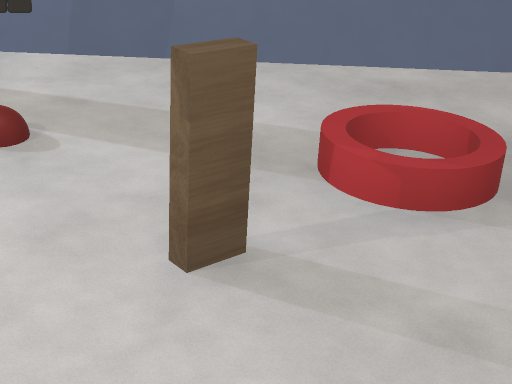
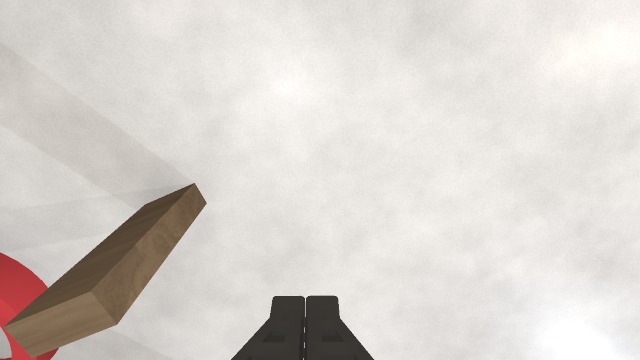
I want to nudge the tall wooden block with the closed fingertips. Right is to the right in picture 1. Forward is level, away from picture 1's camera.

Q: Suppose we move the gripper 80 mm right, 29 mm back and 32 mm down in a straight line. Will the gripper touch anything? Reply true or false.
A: false
